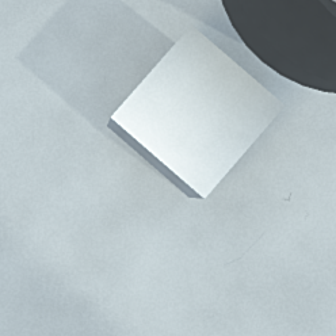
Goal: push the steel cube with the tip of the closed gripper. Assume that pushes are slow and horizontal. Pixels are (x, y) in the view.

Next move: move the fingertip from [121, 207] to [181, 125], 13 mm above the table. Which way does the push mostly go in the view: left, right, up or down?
up

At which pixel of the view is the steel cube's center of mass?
[190, 116]

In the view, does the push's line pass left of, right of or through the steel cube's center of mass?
Through it

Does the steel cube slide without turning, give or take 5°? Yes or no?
Yes
